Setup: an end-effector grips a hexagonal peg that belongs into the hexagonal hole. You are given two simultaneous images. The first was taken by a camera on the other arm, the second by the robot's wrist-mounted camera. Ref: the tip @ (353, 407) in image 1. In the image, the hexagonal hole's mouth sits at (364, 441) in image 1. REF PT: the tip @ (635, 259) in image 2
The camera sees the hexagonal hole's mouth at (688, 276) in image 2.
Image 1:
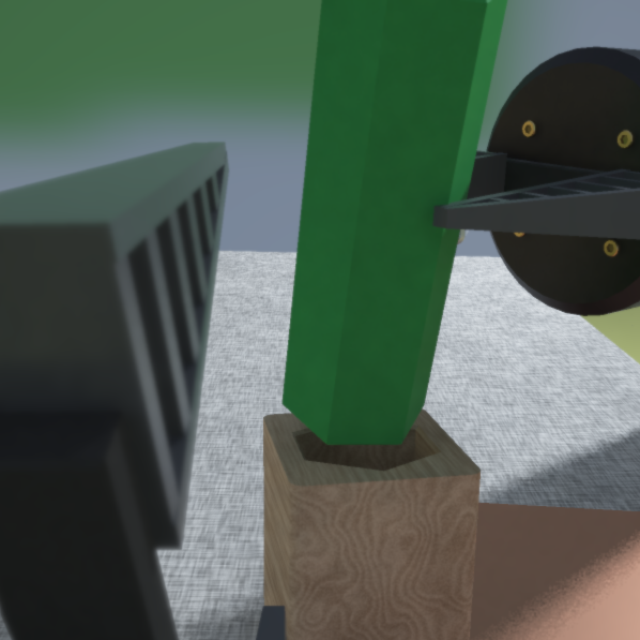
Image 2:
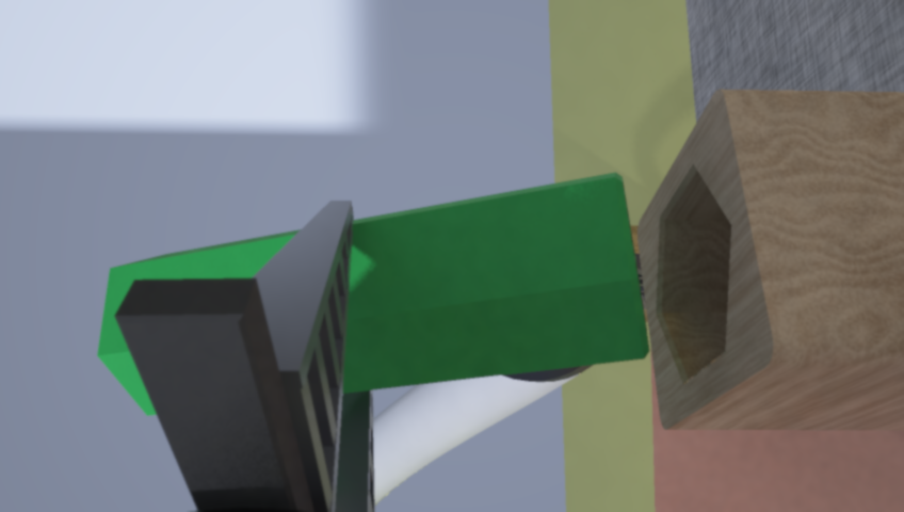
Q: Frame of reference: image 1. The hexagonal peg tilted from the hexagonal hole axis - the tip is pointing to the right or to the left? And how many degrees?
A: Left, 6°
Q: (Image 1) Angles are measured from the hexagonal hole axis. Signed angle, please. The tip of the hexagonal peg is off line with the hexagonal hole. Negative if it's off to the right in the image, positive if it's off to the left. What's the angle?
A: 6°
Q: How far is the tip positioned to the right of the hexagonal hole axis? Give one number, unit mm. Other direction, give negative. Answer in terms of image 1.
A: -3.4
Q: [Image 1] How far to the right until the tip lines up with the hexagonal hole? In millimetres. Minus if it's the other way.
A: 3.4
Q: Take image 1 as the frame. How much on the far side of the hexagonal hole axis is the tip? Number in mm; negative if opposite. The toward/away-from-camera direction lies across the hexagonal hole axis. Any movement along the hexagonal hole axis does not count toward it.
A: -0.7
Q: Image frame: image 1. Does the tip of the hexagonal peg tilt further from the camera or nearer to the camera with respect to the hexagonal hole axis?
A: Further
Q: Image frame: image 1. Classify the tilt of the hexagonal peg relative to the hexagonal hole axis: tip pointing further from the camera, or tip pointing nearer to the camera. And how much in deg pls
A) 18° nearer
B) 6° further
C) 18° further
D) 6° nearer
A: C
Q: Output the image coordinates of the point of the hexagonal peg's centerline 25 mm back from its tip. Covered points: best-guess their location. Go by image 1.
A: (365, 332)
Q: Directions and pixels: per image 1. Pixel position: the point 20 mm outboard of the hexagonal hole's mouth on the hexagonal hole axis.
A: (366, 374)
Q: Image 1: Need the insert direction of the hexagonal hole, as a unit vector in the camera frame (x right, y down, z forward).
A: [-0.03, 0.96, 0.29]
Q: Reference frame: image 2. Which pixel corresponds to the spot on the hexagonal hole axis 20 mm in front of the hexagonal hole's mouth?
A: (588, 275)
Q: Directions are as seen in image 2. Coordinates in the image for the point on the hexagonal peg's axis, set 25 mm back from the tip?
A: (514, 277)
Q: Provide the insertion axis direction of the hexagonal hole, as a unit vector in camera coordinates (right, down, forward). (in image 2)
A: [1.00, 0.01, 0.03]
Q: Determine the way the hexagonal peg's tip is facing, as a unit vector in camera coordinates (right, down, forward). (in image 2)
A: [0.95, -0.15, -0.25]
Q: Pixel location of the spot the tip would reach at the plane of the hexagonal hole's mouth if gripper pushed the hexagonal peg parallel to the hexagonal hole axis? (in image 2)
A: (686, 260)
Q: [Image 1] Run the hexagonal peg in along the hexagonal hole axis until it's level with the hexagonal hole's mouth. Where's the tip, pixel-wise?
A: (352, 442)
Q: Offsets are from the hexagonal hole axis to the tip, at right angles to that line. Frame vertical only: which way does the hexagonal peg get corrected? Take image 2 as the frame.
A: Toward the bottom
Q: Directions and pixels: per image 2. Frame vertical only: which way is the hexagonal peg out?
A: Toward the top
